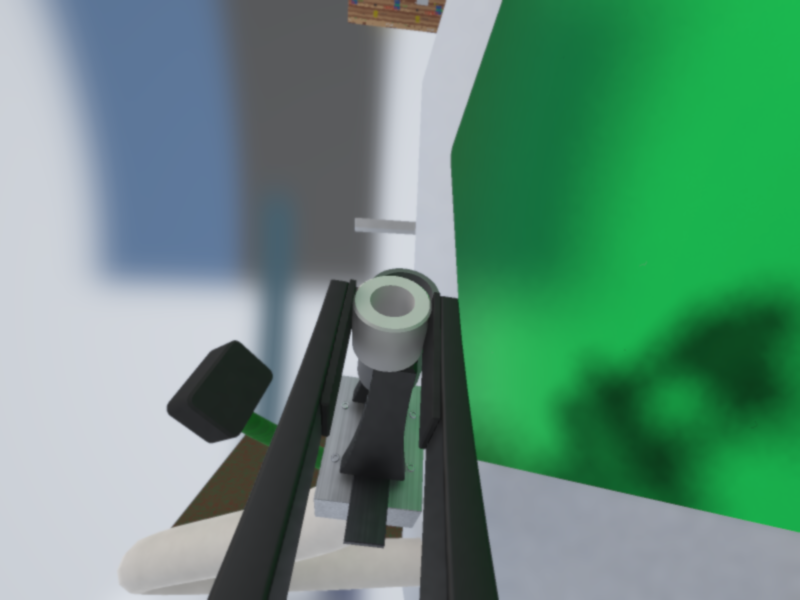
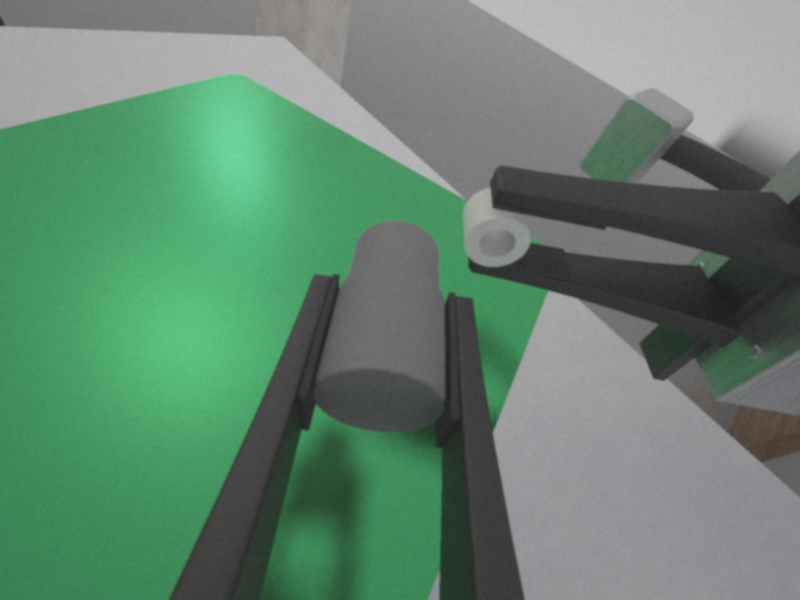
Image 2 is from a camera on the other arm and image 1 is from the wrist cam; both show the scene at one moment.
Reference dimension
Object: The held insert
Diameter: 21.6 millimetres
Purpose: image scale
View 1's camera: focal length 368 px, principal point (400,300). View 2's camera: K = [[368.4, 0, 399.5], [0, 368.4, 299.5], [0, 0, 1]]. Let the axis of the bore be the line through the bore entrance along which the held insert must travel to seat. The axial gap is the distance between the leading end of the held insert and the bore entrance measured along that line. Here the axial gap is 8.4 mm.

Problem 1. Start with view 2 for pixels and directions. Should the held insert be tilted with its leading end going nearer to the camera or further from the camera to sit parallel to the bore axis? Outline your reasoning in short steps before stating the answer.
Leading end at (496,243)
10 mm back along its center line: (494,225)
If it were straight, that would be at (494,226)
The difference has a component of 0.9 px nearer to the camera
At about 2.33 px/mm, that's 0.9 / 2.33 = 0.4 mm
Its rear end leans asin(0.4 / 10) = 2° that way, so its leading end points further from the camera
=> nearer
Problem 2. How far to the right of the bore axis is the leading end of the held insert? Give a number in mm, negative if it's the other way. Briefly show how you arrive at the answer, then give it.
Leading end at (496,243), bore at (397,255)
Gap along the axis ≈ 8.4 mm
Pushed straight in, it lands at (499,260)
Its miss has a component of 102.2 px to the right
Scale that way ≈ 3.1 px/mm
Offset = 102.2 / 3.1 = 33.0 mm
=> +33.0
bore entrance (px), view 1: (404,290)
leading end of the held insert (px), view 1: (387,342)
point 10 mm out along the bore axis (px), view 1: (409,271)
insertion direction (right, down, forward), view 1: [-0.14, 0.70, 0.70]
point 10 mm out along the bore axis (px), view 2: (399,236)
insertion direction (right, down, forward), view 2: [-0.08, 0.73, -0.68]
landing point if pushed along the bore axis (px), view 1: (384,358)
